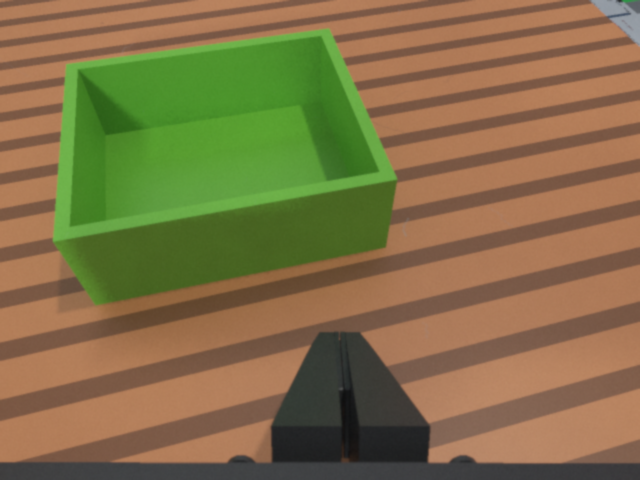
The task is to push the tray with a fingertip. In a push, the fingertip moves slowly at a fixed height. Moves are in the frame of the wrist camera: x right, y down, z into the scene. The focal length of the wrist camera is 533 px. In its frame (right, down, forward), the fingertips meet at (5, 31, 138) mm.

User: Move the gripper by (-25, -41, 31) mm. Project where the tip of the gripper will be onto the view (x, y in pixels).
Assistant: (255, 209)

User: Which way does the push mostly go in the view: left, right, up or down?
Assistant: up

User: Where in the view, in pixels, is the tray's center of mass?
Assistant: (224, 163)

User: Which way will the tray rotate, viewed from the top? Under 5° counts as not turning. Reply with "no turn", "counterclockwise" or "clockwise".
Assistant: no turn

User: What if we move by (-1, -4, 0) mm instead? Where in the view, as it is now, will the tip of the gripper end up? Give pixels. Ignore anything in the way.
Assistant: (334, 345)

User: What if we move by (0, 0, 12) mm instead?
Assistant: (337, 351)
